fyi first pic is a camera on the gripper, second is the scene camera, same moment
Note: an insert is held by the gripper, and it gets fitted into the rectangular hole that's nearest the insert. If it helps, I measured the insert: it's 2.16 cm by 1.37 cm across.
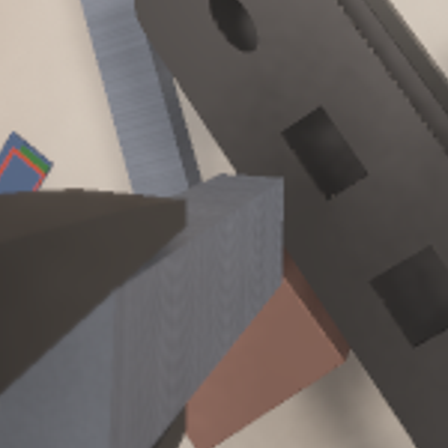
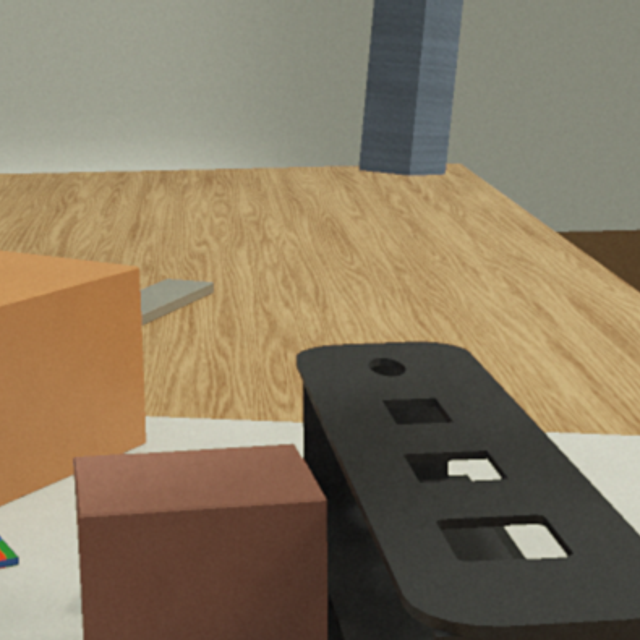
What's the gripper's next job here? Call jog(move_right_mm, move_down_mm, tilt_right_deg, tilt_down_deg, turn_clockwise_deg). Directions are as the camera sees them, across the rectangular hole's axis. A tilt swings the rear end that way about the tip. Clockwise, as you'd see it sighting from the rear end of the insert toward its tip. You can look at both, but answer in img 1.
jog(3.0, -3.5, -3, 6, -36)
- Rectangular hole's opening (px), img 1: [323, 153]
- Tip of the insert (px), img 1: [250, 227]
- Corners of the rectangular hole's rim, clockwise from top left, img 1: [279, 133], [321, 105], [369, 174], [326, 201]
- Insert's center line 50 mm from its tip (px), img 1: [176, 286]
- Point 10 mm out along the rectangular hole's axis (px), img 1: [316, 160]
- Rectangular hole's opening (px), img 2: [416, 410]
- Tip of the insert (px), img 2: [402, 172]
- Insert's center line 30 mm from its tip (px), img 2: [414, 48]
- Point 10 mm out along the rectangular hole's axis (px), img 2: [417, 373]
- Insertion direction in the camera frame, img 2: [0.02, 0.96, 0.27]
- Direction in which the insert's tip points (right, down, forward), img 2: [-0.08, 0.97, 0.21]
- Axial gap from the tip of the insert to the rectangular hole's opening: 62.3 mm
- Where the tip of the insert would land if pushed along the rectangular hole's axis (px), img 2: [400, 412]
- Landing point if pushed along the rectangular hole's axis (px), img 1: [312, 165]
